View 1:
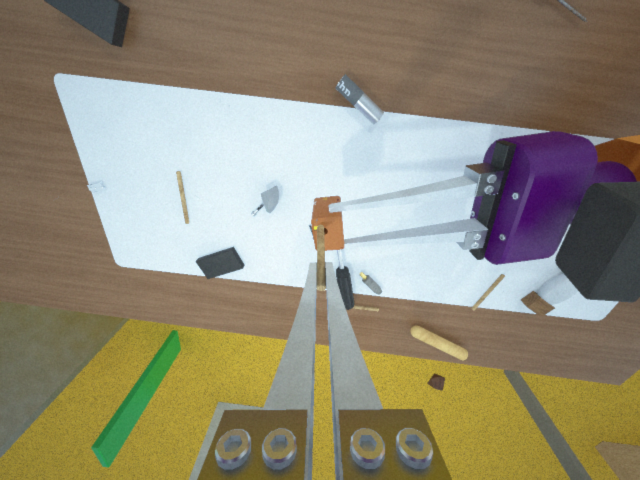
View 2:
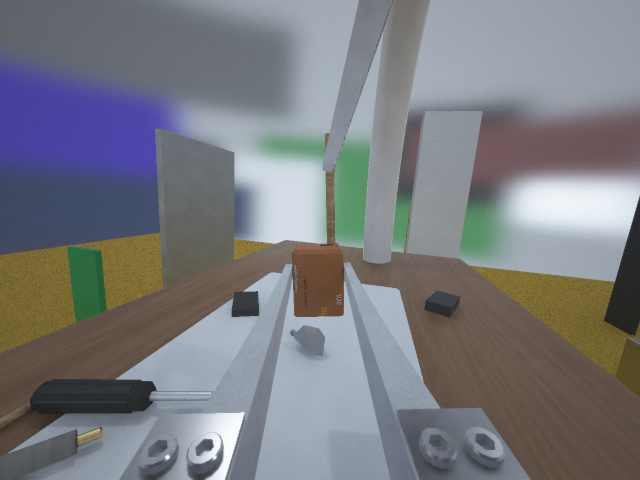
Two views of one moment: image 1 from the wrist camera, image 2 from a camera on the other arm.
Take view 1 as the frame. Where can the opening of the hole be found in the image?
(323, 231)
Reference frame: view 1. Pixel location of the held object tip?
(320, 227)
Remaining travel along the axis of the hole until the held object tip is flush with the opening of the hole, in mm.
0.2 mm
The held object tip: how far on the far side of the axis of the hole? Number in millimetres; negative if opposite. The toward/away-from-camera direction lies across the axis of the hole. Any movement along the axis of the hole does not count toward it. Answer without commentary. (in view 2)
+2.1
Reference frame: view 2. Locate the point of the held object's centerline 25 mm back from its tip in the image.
(330, 204)
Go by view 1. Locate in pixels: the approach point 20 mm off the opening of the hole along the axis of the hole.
(323, 246)
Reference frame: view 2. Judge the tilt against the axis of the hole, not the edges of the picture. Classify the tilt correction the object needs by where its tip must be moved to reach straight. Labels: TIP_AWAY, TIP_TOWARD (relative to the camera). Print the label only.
TIP_TOWARD
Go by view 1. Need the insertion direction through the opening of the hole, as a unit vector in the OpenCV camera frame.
[0.04, -0.56, 0.83]
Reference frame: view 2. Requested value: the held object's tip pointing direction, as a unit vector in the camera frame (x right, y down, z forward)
[0.03, 0.97, 0.22]
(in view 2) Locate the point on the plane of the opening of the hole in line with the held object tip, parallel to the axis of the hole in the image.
(331, 244)
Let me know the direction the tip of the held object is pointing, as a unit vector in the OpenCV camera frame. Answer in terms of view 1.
[0.00, -0.56, 0.83]
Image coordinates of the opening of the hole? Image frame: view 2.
(325, 245)
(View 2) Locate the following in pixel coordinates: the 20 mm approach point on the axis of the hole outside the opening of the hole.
(324, 212)
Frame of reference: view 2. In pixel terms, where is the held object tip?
(331, 244)
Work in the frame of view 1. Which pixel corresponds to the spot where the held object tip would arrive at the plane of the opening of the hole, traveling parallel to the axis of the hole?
(320, 227)
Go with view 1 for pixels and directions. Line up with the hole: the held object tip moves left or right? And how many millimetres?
2.6 mm right
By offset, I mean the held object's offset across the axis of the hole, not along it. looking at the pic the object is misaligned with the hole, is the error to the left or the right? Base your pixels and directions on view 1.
to the left
